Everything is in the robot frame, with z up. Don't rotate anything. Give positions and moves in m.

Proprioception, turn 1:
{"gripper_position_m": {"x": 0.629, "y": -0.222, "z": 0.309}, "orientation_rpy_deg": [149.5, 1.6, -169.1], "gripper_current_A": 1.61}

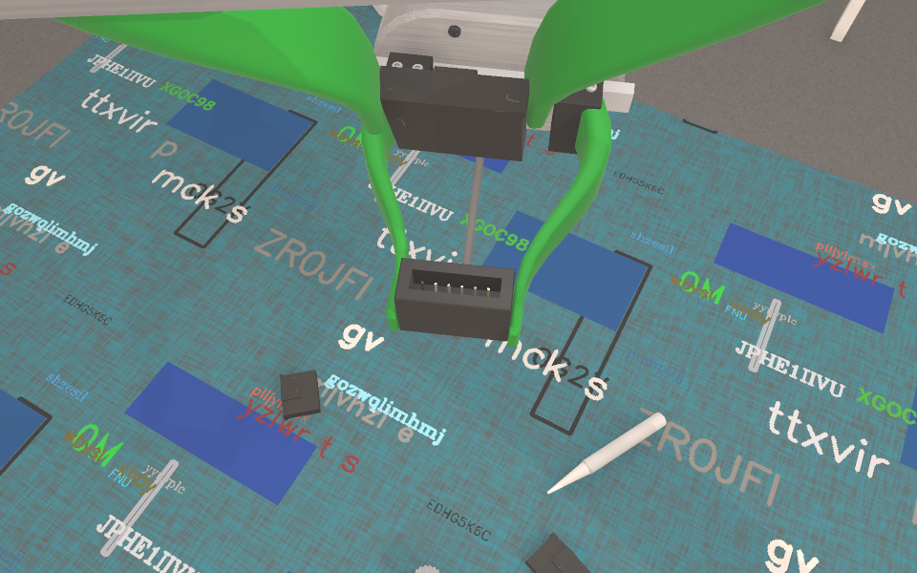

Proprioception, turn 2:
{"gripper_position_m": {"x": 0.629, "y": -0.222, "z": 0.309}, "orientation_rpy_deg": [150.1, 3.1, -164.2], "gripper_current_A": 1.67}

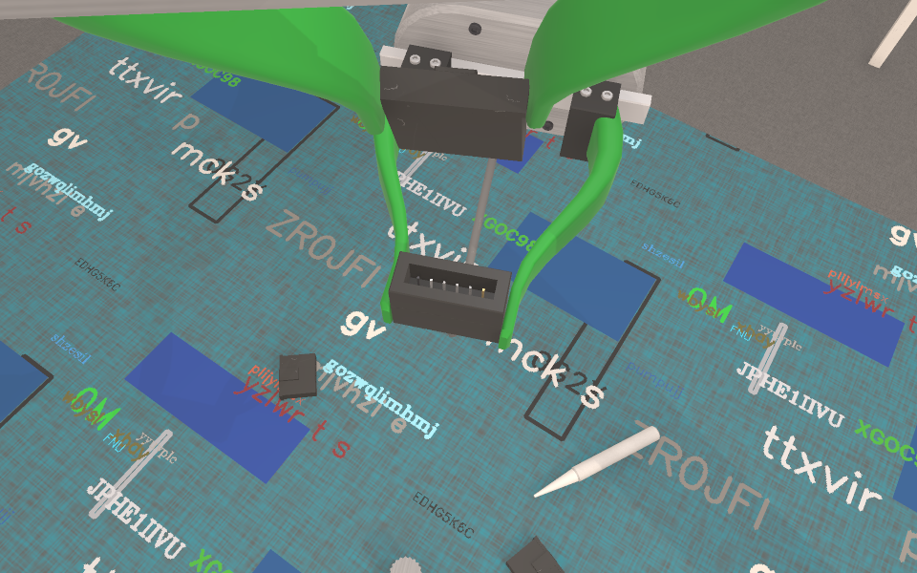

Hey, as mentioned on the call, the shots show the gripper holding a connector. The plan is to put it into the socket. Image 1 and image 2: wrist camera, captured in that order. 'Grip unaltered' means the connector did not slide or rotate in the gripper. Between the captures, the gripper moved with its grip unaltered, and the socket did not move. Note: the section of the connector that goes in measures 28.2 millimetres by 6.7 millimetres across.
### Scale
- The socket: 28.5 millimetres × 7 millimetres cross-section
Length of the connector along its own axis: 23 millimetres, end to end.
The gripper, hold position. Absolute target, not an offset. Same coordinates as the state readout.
{"x": 0.629, "y": -0.222, "z": 0.309}
